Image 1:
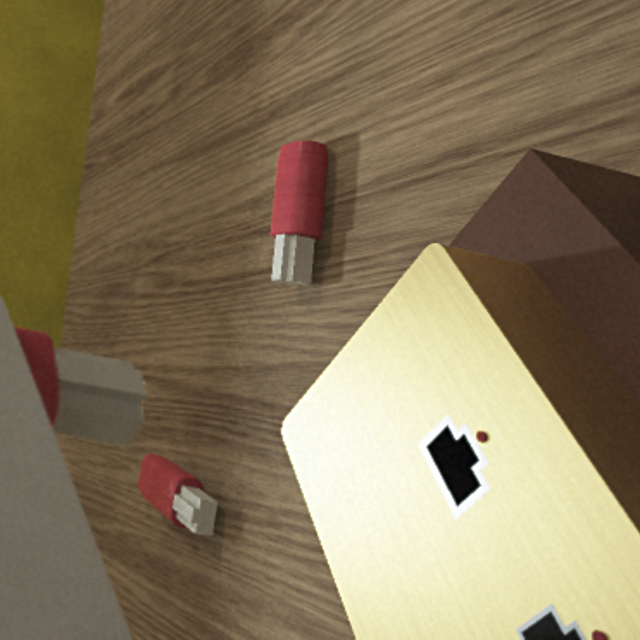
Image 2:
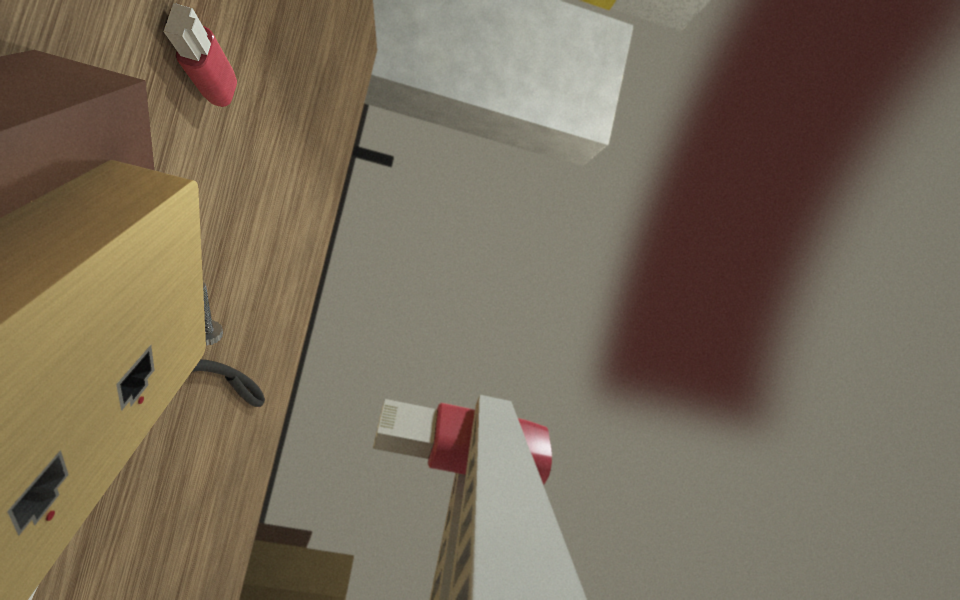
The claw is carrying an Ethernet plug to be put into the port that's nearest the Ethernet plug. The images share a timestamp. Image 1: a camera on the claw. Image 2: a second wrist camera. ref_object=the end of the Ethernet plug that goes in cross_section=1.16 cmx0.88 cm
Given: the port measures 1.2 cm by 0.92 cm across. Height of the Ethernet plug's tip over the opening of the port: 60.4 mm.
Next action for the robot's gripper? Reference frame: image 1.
It's lined up and straight, so slide it straight in.
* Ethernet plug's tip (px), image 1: [131, 403]
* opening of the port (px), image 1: [452, 465]
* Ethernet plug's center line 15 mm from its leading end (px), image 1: [45, 387]
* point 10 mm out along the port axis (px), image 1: [402, 455]
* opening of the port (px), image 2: [136, 376]
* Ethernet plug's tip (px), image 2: [378, 423]
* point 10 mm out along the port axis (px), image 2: [179, 385]
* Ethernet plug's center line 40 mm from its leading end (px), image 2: [521, 450]
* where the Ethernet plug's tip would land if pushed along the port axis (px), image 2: [136, 376]
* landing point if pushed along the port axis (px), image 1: [451, 464]
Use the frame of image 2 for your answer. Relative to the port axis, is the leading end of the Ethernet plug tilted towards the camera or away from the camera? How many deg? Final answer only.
0°
